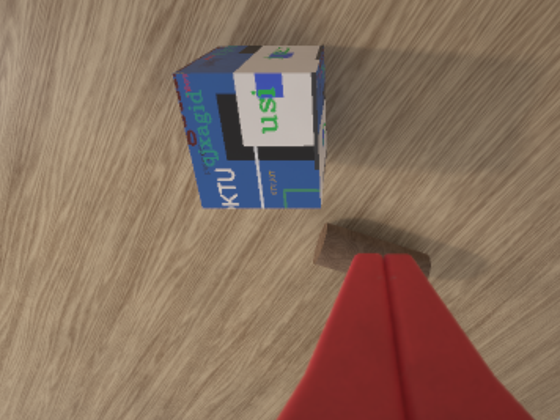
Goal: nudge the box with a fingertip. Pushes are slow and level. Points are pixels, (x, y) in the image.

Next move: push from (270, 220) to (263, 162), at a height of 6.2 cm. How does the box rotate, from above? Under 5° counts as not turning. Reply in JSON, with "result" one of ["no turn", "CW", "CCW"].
{"result": "no turn"}
